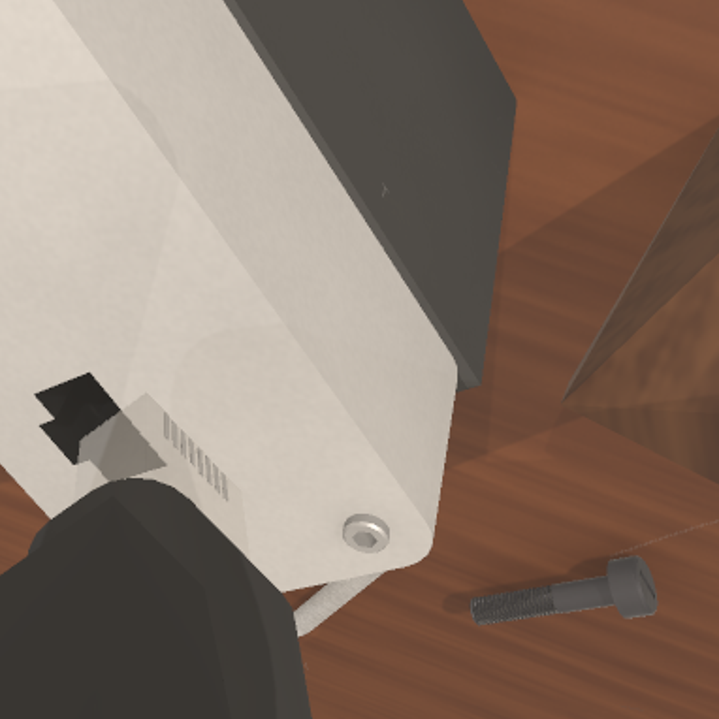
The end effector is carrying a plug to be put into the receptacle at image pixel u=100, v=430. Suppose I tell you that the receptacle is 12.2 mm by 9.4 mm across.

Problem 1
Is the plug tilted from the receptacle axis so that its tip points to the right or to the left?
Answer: left
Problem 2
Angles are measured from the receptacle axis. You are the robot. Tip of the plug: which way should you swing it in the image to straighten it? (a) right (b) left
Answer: a
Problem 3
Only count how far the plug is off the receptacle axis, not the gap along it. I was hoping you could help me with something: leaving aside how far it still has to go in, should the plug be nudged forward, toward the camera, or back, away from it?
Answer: back
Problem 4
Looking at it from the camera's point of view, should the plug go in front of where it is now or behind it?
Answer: behind
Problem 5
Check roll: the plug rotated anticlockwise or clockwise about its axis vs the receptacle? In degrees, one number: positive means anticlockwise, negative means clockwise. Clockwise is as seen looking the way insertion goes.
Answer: 5
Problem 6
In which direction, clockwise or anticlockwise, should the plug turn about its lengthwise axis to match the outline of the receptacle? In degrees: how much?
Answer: 5° clockwise
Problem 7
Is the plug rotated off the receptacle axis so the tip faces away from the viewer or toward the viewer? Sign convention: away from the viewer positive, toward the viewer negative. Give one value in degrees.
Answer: 19
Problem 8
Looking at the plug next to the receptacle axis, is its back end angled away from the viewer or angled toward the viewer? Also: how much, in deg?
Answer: 19° toward
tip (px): (161, 464)
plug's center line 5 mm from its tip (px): (162, 501)
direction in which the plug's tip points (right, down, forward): [0.01, -0.46, 0.89]
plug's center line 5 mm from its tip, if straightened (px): (142, 511)
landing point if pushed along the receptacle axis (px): (201, 371)
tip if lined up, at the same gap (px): (56, 519)
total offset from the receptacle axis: 14 mm
